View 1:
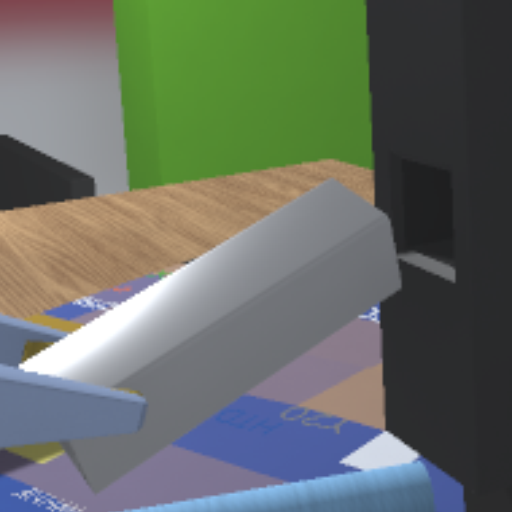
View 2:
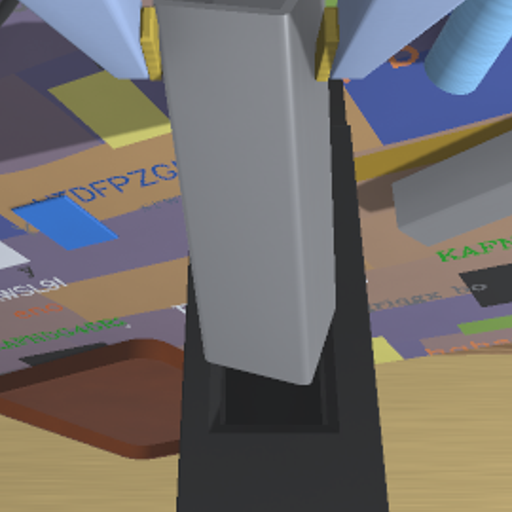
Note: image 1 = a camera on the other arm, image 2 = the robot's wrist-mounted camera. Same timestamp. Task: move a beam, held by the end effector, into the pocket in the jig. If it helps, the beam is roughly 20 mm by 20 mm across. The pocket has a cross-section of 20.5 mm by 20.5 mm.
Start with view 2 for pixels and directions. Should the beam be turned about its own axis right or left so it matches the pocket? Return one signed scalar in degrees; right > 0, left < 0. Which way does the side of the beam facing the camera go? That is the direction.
18

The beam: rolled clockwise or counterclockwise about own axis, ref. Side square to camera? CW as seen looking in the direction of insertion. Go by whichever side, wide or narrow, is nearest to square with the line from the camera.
Clockwise

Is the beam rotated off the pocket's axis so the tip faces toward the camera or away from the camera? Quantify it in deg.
20° toward

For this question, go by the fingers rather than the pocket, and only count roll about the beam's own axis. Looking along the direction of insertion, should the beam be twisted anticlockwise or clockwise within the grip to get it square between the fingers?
anticlockwise

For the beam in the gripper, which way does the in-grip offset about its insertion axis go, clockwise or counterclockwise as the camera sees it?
clockwise

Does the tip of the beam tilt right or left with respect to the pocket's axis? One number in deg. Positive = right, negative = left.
3

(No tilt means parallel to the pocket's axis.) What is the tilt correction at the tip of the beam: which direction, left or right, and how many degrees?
Left, 3°

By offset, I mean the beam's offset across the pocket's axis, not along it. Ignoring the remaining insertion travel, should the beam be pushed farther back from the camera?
No.

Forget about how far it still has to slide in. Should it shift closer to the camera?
Yes
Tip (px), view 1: [365, 232]
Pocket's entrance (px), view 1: [420, 213]
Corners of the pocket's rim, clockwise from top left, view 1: [393, 159], [446, 173], [449, 270], [397, 249]
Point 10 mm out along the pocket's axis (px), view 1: [380, 220]
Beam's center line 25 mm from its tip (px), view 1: [268, 294]
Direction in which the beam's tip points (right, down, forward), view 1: [0.79, -0.46, 0.40]
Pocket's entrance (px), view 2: [272, 366]
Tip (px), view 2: [271, 329]
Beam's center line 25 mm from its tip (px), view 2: [262, 227]
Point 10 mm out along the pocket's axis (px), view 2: [272, 347]
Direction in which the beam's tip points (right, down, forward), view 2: [0.09, 0.87, 0.48]
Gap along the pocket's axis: 13.5 mm
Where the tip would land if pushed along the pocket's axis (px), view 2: [272, 356]
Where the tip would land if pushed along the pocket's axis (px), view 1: [420, 222]
